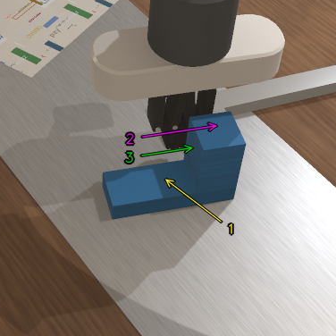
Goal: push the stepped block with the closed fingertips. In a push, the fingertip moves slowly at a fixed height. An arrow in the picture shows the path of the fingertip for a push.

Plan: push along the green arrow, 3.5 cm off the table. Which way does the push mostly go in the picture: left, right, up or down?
right

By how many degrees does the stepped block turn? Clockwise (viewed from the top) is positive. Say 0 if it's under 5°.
16
